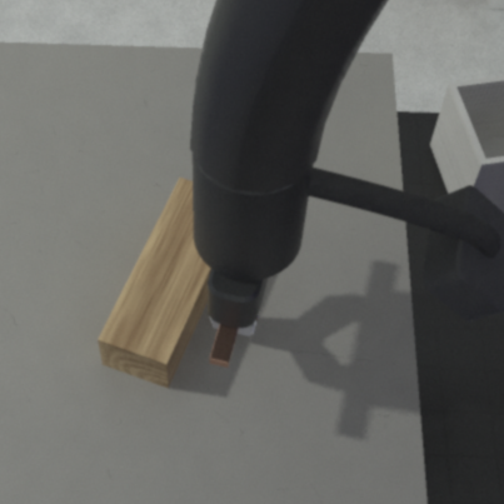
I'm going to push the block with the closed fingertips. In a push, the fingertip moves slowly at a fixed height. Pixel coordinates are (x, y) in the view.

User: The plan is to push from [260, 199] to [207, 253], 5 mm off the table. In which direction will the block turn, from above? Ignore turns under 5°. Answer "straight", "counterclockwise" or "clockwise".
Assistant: straight
